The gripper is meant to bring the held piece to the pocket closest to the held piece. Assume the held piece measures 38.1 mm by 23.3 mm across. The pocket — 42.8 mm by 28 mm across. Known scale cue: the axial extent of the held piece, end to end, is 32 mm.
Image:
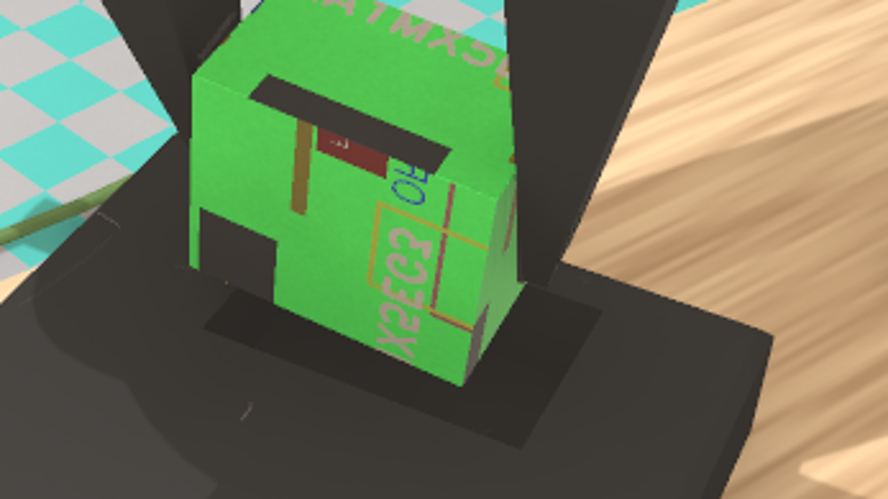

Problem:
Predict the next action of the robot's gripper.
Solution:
Tilt the held piece's rear end 2.0 deg to the left and 7.8 deg further from the camera, pivoting on its bottom. Move the held piece 5.7 mm to the right and 6.3 mm nearer to the camera. Then slide it straight in.
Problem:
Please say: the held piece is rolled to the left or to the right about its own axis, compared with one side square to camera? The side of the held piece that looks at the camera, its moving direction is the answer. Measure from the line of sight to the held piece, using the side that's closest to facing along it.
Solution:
left
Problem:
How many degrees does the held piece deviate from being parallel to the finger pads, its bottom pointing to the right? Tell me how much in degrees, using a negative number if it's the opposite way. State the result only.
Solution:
-4.8
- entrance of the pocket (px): [405, 319]
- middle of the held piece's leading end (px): [365, 265]
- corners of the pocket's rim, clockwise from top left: [306, 207], [603, 310], [521, 449], [201, 328]
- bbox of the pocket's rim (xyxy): [201, 207, 603, 449]
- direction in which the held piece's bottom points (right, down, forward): [-0.09, 0.71, 0.69]
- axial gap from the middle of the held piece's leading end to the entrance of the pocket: 3.0 mm
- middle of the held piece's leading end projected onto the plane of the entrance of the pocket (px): [363, 283]
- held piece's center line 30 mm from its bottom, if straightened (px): [378, 70]
